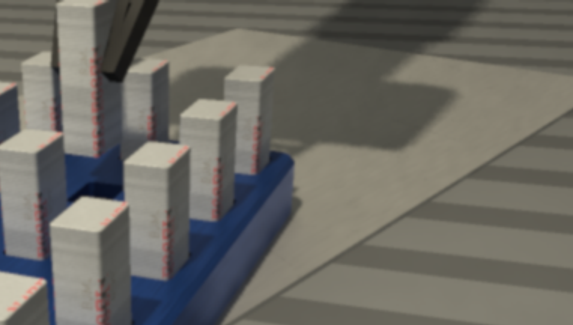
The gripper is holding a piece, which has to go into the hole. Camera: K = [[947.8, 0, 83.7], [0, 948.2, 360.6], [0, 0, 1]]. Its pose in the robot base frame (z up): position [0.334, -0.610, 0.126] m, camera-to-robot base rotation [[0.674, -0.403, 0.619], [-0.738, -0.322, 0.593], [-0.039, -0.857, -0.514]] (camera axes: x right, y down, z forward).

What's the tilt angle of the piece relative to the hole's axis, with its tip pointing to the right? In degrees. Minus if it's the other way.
0
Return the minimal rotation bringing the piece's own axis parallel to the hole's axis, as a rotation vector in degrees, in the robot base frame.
[0, 0, 0]
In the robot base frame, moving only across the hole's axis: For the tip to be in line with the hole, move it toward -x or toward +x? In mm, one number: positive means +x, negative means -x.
0.3
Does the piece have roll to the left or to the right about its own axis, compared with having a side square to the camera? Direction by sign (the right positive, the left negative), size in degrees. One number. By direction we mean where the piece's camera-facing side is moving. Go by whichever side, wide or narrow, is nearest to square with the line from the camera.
-28
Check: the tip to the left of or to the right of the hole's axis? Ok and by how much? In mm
0.5 mm left
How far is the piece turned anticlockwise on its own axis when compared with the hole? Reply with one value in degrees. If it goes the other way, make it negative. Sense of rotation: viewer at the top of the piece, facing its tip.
-3
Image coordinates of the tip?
(93, 147)
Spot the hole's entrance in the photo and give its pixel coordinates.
(96, 193)
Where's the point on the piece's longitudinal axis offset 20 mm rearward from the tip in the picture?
(91, 80)
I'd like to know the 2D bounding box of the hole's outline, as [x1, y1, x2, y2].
[64, 181, 128, 206]
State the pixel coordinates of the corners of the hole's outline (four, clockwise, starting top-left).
(64, 201), (89, 181), (128, 186), (104, 206)
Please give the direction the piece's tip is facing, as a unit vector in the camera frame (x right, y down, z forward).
[0.04, 0.86, 0.51]
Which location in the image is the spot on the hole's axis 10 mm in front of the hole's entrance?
(95, 162)
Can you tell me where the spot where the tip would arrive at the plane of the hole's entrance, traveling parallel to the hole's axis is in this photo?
(95, 193)
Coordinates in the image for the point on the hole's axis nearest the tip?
(95, 147)
